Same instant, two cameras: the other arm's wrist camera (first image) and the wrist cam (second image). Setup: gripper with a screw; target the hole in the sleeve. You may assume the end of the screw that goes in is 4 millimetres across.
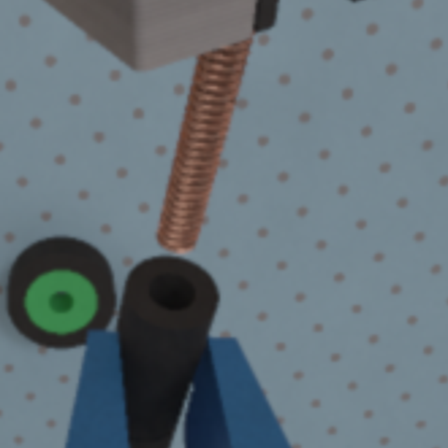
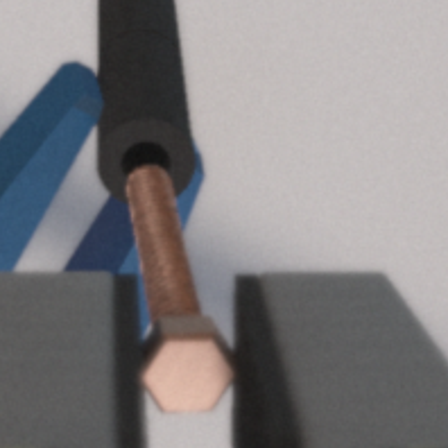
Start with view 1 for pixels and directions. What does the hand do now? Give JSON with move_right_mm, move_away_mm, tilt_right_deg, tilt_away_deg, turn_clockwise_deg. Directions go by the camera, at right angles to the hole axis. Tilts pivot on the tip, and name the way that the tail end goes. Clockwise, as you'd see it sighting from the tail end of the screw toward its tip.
{"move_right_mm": 0.9, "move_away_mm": -1.0, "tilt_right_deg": 0, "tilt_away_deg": -5, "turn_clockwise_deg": 0}
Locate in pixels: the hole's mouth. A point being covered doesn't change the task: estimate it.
(172, 291)
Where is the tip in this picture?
(176, 240)
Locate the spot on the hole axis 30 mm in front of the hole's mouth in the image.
(240, 39)
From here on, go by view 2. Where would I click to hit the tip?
(148, 184)
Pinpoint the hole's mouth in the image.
(145, 163)
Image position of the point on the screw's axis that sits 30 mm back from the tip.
(187, 369)
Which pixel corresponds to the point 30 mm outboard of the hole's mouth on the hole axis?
(156, 355)
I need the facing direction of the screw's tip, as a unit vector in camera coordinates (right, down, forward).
[-0.06, -0.31, 0.95]
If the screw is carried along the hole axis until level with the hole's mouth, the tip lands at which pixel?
(146, 151)
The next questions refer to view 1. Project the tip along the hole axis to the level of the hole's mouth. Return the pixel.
(165, 282)
